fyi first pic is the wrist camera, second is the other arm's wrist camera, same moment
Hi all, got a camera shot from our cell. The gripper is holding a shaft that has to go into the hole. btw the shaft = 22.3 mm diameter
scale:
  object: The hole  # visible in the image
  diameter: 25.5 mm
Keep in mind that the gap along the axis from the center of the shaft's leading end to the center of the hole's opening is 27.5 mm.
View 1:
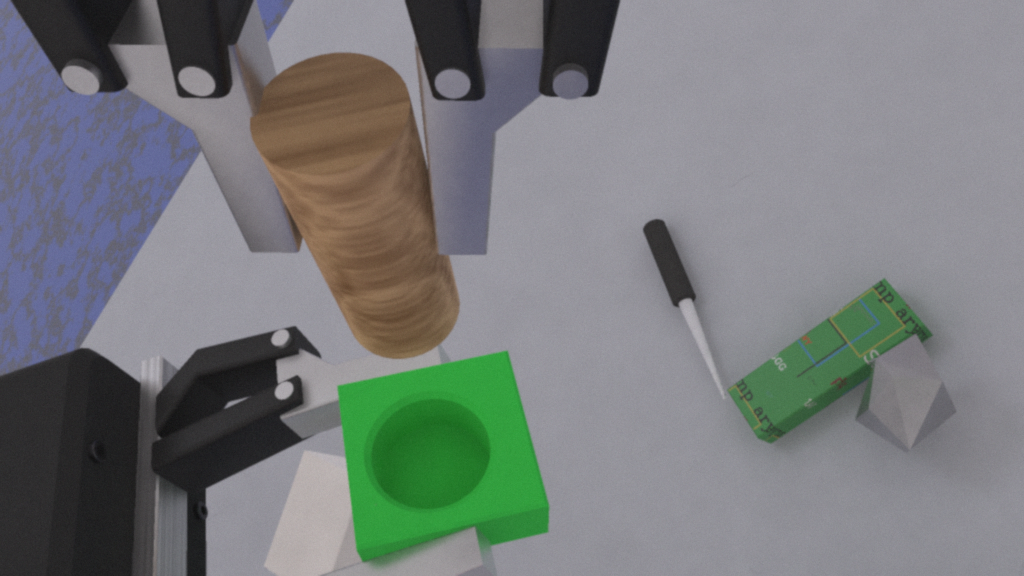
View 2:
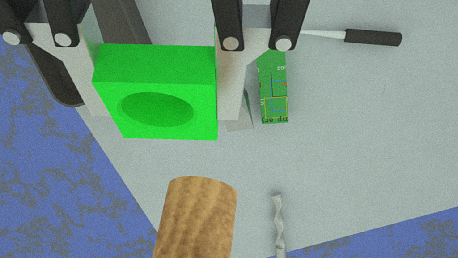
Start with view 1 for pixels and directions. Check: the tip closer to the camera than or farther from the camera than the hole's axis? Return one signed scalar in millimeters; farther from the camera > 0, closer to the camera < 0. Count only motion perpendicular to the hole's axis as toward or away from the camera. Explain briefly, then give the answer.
View 1: tip at [403, 307], hole at [430, 448]
View 2: tip at [203, 190], hole at [157, 113]
Let g be the gap along the axis, d the offset away from view 1's camera, and s the offset to the right in view 1
s ≈ 1.2 mm
In view 1 it looks 27.9 mm out along the axis: 0.44 g + 0.9 d - 0.01 s = 27.9
In view 2 it looks 22.4 mm out along the axis: 0.88 g - 0.13 d + 0.46 s = 22.4
Solving: g = 27.4 mm, d = 17.6 mm
Answer: 17.6
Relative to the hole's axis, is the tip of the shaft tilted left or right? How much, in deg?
right, 4 degrees
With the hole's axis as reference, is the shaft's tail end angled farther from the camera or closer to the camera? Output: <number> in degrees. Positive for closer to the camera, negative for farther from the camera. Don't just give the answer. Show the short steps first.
Tip at [403, 307]
50 mm back along its center line: [341, 142]
If it were straight, that would be at [360, 115]
The difference has a component of 21.5 px closer to the camera
At about 4.63 px/mm, that's 21.5 / 4.63 = 4.6 mm
Its tail end leans asin(4.6 / 50) = 5° that way, so its tip points farther from the camera
Answer: 5
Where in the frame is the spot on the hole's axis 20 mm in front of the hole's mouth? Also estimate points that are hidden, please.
[419, 403]
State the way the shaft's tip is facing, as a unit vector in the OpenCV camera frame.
[0.07, 0.50, 0.86]
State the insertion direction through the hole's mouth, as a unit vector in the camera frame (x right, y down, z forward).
[0.02, 0.59, 0.81]
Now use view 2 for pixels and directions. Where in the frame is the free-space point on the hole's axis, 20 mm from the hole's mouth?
[150, 166]
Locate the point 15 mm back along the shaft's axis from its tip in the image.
[195, 237]
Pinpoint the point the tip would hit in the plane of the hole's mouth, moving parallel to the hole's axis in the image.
[207, 115]
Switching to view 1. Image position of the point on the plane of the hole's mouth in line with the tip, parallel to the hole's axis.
[419, 377]
